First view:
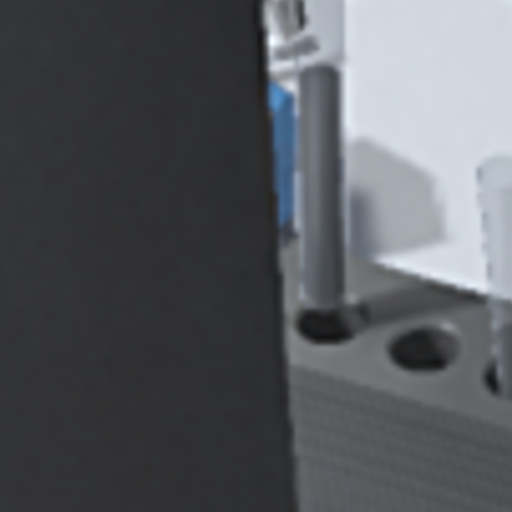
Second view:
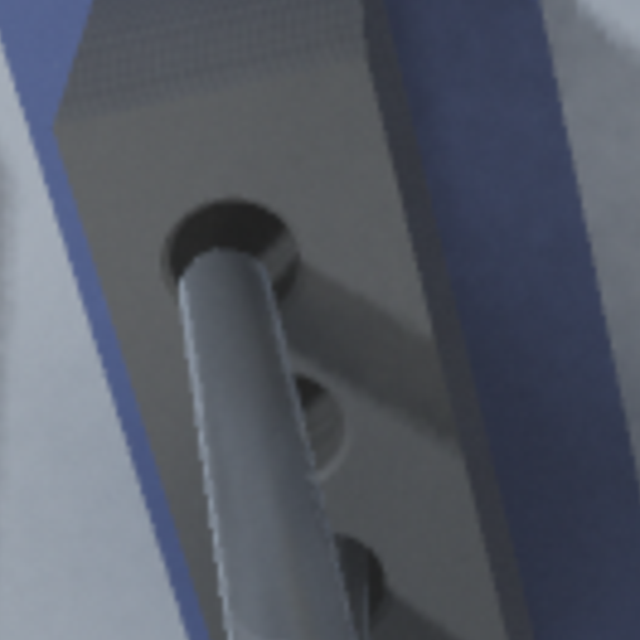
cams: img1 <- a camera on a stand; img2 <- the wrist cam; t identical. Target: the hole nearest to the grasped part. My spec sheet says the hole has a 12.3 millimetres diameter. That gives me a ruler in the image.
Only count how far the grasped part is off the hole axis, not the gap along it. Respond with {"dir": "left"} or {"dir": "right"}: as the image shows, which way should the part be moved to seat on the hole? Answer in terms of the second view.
{"dir": "right"}
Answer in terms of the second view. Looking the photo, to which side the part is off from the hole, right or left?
Left
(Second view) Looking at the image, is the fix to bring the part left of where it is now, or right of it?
The fix is to bring it right.
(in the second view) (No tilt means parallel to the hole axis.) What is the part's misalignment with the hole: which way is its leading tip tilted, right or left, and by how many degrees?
Left, 8 degrees
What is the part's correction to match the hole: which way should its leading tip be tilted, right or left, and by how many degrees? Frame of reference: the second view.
Right, 8 degrees
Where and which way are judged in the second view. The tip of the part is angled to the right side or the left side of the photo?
It is angled to the left side.
